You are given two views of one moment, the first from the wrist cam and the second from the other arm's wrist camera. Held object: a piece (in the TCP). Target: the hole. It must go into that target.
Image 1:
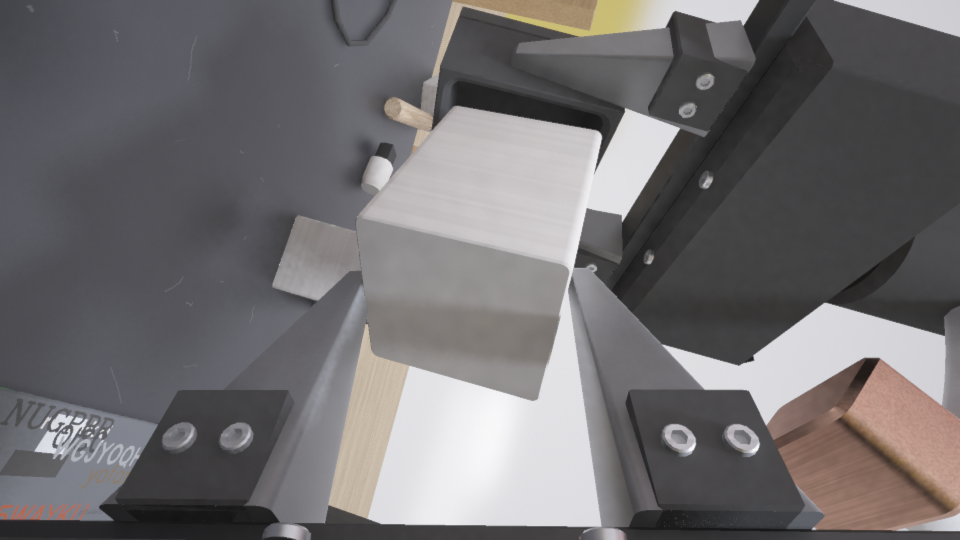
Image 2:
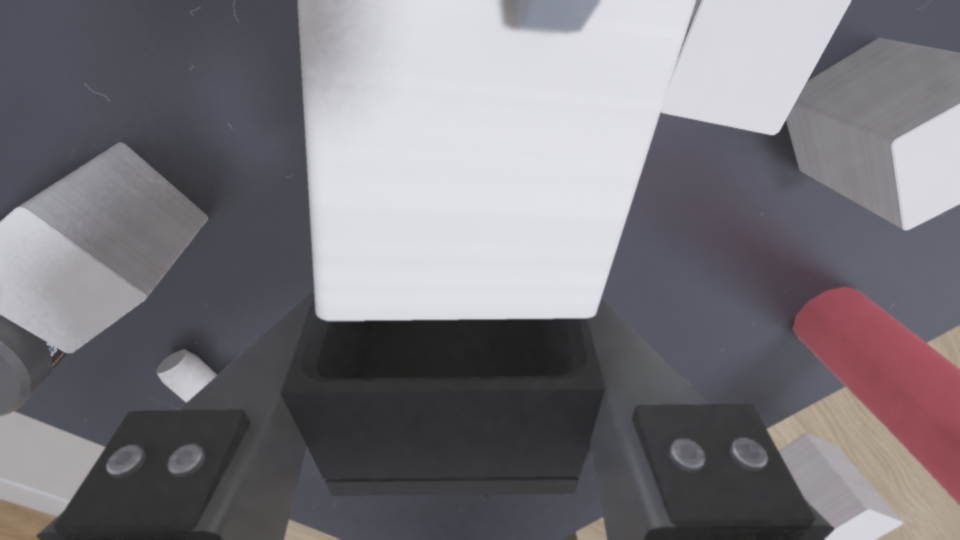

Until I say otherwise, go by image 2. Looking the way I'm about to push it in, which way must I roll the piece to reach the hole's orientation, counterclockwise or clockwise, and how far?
Clockwise, 9.4°.
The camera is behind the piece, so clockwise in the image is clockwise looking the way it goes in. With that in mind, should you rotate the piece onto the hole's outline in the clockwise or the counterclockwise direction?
Rotate it in the clockwise direction.
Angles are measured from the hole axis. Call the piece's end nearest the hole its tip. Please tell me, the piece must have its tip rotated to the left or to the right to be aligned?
To the right.
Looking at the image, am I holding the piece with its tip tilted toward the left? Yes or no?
Yes
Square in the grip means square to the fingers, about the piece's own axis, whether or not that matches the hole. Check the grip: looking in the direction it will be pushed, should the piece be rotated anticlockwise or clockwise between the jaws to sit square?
It should be rotated anticlockwise between the jaws.
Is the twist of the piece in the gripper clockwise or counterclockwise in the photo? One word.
clockwise
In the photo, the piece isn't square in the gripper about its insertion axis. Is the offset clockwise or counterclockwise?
Clockwise
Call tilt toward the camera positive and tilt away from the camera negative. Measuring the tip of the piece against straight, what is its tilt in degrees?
+9.8°
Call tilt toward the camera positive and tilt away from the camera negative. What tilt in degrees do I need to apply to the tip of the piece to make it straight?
-9.8°
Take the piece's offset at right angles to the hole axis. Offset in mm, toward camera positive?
3 mm
